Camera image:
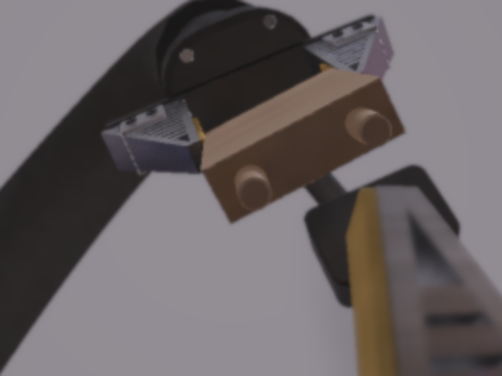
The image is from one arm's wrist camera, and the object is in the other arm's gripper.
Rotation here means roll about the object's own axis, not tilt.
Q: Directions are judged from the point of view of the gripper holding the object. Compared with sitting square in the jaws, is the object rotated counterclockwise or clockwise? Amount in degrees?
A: clockwise, 5 degrees
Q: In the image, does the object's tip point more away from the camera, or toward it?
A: toward
